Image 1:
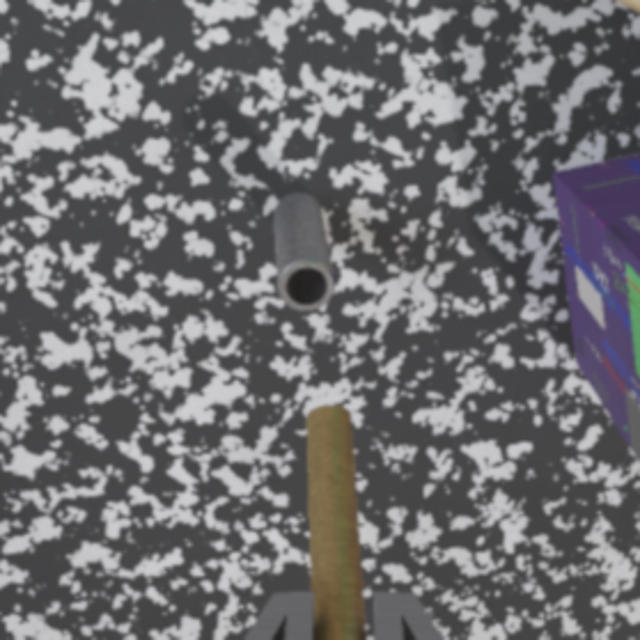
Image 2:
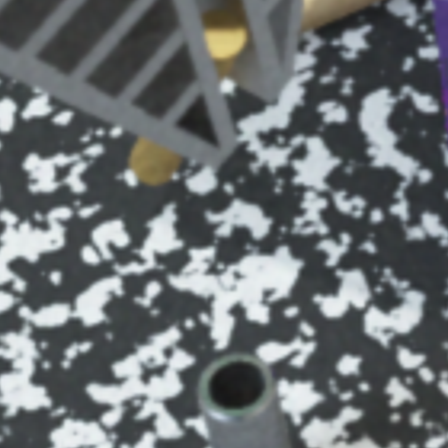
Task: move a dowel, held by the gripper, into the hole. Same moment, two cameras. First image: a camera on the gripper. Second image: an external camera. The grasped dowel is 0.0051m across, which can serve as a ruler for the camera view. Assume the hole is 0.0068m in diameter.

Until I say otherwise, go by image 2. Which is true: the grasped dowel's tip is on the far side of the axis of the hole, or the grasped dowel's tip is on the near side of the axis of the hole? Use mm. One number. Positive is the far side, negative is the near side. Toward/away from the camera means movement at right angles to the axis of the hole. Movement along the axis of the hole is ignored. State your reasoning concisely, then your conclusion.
Image 2: tip at (153, 162), hole at (236, 385)
Image 1: tip at (329, 416), hole at (306, 286)
Let g be the gap along the axis, d the offset away from image 2's camera, and s the offset to the right in image 2
s ≈ -3.3 mm
In image 2 it looks 25.2 mm out along the axis: 0.55 g + 0.84 d + 0.01 s = 25.2
In image 1 it looks 14.4 mm out along the axis: 0.47 g - 0.61 d + 0.63 s = 14.4
Solving: g = 40.0 mm, d = 3.8 mm
=> 3.8
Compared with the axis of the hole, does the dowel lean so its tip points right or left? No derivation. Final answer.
Left
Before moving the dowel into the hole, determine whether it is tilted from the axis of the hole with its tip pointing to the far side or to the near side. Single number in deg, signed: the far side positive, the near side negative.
20
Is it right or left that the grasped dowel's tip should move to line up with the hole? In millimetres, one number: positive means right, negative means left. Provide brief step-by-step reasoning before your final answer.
Tip at (153, 162), hole at (236, 385)
Gap along the axis ≈ 40.1 mm
Pushed straight in, it lands at (202, 364)
Its miss has a component of 28.9 px left
Scale that way ≈ 8.78 px/mm
Offset = 28.9 / 8.78 = 3.3 mm
=> 3.3
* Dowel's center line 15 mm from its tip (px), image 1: (335, 558)
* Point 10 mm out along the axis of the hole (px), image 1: (311, 319)
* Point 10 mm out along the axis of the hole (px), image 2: (226, 338)
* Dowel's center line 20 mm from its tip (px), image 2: (186, 97)
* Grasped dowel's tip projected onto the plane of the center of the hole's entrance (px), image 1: (307, 256)
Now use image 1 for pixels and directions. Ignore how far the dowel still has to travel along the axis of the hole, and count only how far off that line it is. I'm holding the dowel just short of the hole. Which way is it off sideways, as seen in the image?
Right.
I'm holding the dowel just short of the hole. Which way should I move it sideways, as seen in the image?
Left.
